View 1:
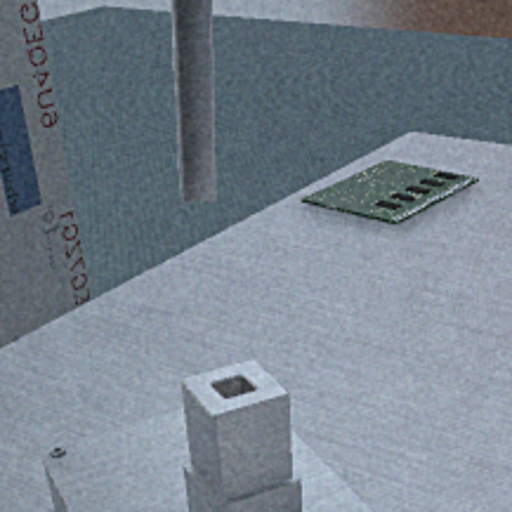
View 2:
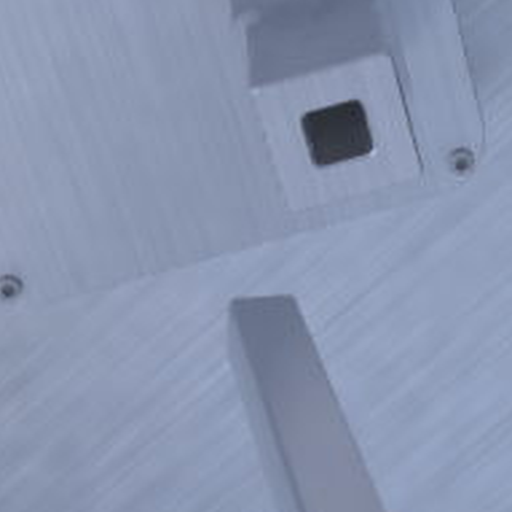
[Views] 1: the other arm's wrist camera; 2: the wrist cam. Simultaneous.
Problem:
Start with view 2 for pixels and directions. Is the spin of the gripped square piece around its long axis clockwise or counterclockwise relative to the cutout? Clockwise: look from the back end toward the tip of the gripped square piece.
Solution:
clockwise
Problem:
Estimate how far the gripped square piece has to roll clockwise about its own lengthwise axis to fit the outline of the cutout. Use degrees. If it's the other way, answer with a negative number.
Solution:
-18
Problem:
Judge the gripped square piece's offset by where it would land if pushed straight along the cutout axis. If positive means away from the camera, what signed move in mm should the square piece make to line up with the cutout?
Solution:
-1 mm
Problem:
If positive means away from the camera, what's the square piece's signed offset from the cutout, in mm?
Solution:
+1 mm
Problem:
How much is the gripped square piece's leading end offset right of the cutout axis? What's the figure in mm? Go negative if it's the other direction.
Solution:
-13
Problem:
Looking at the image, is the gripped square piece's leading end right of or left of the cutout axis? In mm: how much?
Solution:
left, 13 mm
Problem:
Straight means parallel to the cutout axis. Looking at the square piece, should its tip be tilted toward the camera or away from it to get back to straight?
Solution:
toward
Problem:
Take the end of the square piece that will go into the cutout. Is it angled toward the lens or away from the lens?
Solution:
Away from the lens
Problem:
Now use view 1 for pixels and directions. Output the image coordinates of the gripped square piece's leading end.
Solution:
[197, 194]
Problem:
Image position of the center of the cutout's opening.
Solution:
[234, 386]
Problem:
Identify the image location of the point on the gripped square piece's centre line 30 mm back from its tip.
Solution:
[192, 48]
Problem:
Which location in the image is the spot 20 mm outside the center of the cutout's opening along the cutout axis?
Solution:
[227, 306]
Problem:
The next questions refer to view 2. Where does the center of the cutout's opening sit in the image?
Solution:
[338, 135]
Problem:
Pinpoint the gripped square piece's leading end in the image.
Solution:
[260, 324]
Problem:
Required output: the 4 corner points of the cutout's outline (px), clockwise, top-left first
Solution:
[300, 116], [360, 99], [375, 153], [316, 169]
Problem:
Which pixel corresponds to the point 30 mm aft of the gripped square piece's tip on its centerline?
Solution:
[320, 489]
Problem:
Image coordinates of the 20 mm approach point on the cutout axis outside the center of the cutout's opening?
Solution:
[352, 205]
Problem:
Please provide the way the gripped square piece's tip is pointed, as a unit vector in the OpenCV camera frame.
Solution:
[-0.26, -0.31, 0.92]
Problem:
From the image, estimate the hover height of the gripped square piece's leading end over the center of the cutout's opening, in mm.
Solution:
41 mm
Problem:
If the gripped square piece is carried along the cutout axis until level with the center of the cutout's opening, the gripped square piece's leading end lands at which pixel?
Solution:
[248, 157]
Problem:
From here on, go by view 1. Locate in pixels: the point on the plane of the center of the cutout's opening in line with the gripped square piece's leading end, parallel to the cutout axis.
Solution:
[214, 363]
